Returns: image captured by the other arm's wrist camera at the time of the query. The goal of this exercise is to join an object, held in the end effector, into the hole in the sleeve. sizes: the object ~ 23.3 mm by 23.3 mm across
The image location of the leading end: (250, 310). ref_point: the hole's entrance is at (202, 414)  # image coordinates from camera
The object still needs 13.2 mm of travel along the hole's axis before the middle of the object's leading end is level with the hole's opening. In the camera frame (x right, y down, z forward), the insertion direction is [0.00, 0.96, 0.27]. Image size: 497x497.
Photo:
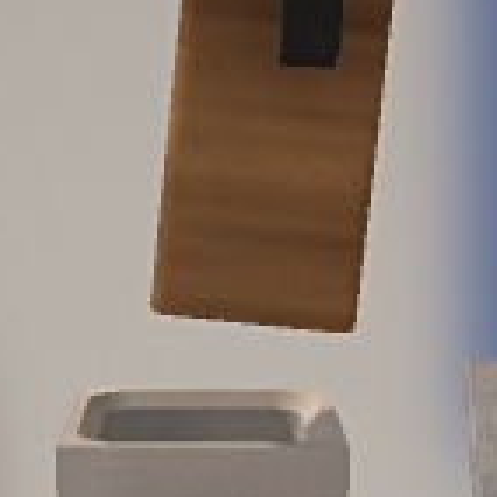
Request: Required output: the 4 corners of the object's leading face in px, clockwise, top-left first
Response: (158, 288), (335, 307), (353, 334), (152, 313)
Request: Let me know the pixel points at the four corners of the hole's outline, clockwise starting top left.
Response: (106, 393), (299, 393), (313, 438), (92, 438)
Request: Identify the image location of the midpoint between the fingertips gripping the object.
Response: (300, 67)
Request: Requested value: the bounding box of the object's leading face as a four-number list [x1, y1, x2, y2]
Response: [152, 288, 353, 334]
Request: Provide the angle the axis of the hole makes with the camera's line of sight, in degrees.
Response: 77.4°
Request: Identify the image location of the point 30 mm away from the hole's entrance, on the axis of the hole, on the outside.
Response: (202, 167)
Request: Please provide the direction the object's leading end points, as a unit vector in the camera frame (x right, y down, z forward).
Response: [-0.10, 0.96, 0.25]
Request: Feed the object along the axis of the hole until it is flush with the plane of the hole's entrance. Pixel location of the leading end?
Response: (249, 418)
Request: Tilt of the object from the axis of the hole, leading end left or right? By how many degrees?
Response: Left, 5.9°
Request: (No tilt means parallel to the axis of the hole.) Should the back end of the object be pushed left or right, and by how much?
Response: Left, 5.9°
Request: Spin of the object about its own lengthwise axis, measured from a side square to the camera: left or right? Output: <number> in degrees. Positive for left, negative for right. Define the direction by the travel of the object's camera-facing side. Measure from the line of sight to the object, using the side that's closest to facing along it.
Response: -2.7
